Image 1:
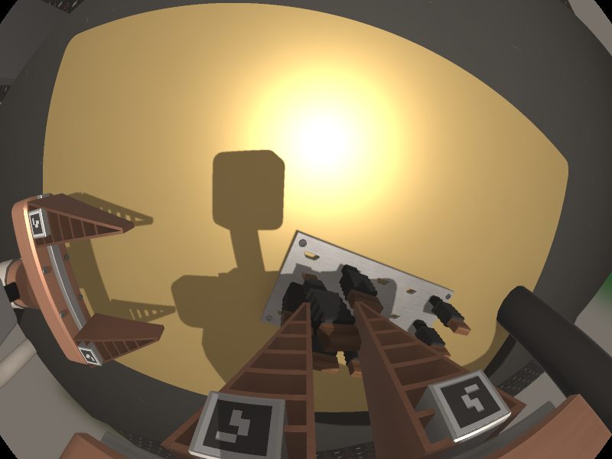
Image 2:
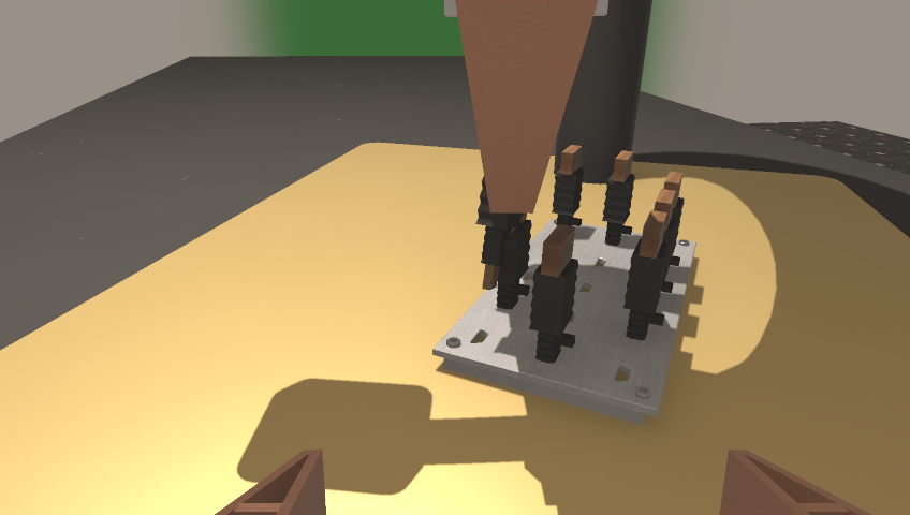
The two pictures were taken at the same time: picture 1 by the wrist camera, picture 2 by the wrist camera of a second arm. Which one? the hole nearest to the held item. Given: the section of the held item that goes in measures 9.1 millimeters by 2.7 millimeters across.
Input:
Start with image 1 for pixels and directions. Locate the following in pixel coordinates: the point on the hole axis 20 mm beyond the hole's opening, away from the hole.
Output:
[313, 270]

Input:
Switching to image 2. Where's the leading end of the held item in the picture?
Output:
[490, 287]

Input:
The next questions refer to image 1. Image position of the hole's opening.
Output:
[311, 256]

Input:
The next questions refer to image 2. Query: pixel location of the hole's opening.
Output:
[480, 336]

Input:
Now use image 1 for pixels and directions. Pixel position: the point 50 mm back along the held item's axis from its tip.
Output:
[344, 342]

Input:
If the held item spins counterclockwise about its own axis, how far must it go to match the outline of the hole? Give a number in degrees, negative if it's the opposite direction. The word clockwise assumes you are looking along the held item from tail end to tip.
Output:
-0.6

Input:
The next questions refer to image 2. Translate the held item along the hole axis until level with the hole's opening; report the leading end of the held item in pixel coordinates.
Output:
[487, 341]

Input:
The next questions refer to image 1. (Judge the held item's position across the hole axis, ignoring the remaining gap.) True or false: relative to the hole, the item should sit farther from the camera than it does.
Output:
False

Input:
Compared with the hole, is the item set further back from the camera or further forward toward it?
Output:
Further back

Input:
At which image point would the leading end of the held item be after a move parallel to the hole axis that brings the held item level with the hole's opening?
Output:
[306, 260]

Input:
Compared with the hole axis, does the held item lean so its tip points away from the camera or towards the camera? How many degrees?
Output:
Towards, 8.1 deg

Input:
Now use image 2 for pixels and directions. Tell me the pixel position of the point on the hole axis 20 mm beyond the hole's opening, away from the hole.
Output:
[482, 286]

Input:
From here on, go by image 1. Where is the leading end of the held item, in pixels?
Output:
[307, 275]

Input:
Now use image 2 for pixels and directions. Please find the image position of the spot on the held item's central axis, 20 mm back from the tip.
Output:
[498, 228]

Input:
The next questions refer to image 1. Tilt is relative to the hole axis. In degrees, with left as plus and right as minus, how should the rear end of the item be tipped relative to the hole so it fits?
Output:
+12.4°

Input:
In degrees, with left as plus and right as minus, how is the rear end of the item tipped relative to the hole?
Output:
-12.4°

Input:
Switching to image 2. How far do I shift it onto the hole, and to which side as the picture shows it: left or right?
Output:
2.6 mm to the left

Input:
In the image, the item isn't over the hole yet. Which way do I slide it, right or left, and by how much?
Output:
Left, 2.6 mm
